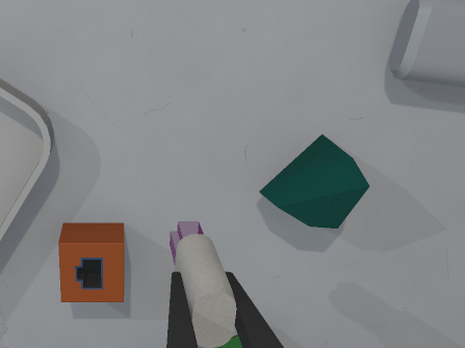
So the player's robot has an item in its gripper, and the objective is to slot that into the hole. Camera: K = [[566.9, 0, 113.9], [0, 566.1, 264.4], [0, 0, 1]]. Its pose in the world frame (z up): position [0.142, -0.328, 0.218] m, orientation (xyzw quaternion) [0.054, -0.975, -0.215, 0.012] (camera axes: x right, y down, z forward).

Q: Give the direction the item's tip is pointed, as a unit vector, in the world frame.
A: [0.03, -0.06, -1.00]
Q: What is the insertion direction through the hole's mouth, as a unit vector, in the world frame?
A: [0.00, 0.00, -1.00]
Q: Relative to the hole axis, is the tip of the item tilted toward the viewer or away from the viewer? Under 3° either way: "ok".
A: toward
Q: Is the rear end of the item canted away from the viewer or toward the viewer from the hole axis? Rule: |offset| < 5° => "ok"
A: ok
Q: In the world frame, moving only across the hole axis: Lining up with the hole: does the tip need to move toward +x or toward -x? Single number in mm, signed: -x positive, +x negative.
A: -28.7
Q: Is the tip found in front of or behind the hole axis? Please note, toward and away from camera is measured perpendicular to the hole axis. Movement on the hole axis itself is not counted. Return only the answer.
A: in front
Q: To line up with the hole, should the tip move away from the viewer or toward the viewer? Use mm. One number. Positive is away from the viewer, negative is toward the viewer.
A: +23.6
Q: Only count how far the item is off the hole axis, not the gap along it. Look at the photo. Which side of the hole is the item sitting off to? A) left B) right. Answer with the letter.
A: B
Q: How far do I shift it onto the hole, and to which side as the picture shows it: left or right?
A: 34.1 mm to the left
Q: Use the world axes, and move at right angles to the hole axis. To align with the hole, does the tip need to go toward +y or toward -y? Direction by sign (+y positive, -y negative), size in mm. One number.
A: +29.9
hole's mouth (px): (91, 273)
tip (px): (187, 237)
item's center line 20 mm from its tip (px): (196, 267)
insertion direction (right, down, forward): [0.00, -0.42, 0.91]
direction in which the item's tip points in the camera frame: [-0.03, -0.48, 0.88]
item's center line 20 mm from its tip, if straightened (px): (195, 263)
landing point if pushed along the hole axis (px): (178, 208)
